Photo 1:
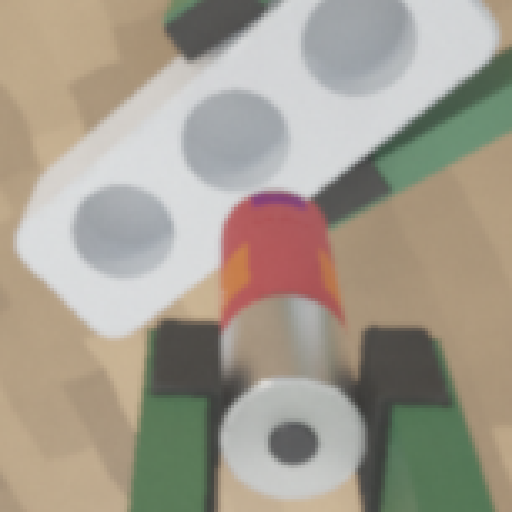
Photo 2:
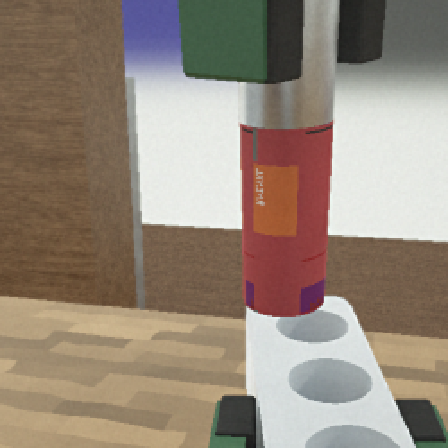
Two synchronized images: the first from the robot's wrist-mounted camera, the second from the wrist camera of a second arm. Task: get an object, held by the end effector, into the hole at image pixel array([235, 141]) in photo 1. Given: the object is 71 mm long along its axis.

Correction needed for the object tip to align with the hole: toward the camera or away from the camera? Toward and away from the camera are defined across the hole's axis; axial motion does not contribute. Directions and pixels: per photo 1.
Toward

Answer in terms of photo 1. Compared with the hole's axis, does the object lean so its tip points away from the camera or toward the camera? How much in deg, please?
0°

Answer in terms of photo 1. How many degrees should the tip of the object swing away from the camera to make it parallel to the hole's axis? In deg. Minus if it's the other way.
0

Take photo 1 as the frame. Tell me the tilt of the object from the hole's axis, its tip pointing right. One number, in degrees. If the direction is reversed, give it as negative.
-1

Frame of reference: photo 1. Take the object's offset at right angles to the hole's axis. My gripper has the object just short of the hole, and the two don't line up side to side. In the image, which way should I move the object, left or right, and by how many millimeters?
Left, 7.5 mm

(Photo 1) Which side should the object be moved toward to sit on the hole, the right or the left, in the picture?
left

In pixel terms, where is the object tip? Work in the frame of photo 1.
[273, 237]

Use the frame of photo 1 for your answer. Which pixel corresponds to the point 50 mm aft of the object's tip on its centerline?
[285, 369]

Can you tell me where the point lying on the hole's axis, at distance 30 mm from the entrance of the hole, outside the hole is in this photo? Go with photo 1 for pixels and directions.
[233, 196]

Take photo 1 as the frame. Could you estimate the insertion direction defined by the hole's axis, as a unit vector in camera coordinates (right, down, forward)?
[0.12, -0.43, 0.90]

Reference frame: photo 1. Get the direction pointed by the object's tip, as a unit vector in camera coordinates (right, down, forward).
[0.10, -0.43, 0.90]

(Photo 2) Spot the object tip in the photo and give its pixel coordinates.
[283, 299]

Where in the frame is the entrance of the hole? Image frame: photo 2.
[329, 379]

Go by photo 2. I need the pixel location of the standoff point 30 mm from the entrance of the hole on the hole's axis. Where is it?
[337, 280]

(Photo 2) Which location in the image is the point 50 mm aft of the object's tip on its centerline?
[286, 94]

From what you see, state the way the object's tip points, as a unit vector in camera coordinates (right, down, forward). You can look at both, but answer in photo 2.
[0.04, 0.85, 0.52]

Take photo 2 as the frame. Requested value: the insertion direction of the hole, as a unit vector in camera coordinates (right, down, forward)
[0.03, 0.86, 0.51]

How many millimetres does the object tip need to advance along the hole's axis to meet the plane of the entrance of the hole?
24.5 mm

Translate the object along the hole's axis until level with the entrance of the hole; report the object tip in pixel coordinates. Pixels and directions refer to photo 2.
[281, 378]

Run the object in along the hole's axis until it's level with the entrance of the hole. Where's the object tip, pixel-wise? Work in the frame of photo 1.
[271, 189]
